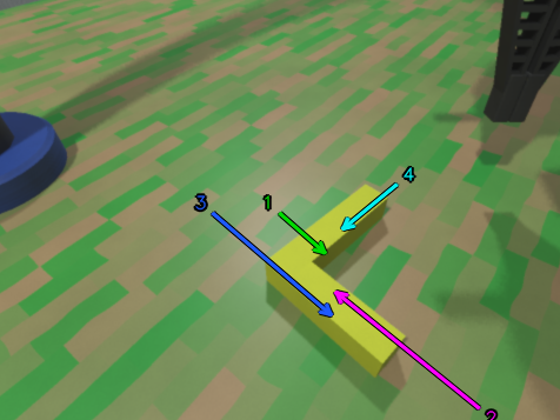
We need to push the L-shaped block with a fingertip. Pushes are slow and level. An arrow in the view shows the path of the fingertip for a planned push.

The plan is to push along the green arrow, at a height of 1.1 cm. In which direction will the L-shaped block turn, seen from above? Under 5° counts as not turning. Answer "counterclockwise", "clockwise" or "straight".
straight
